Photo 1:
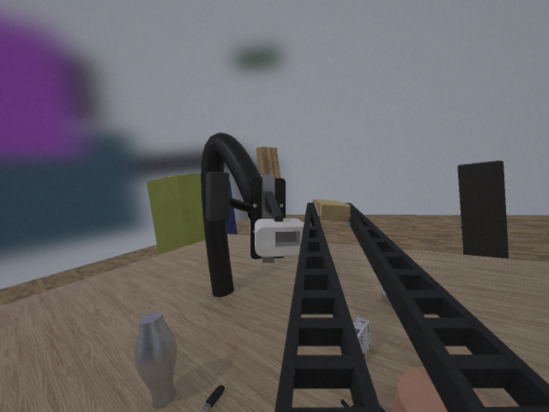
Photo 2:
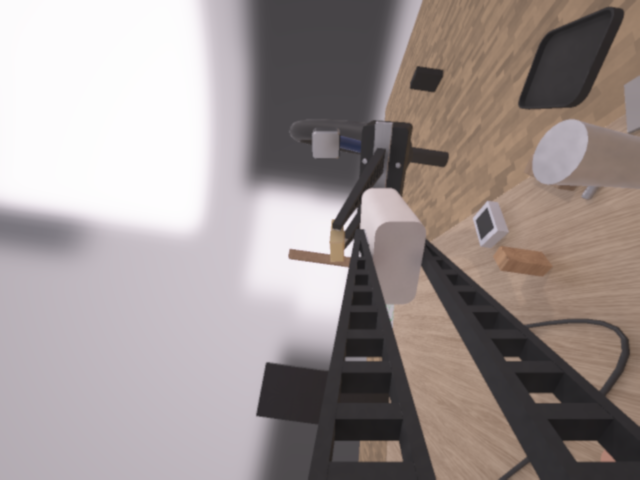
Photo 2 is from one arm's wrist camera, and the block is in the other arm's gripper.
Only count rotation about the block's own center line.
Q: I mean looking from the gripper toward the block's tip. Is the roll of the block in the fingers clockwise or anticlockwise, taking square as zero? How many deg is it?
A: 4° clockwise

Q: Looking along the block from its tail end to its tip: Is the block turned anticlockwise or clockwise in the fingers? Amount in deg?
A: 4° clockwise

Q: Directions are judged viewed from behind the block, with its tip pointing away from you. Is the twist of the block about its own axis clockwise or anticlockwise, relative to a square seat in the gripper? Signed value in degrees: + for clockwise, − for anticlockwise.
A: 4

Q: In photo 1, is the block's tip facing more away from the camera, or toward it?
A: away
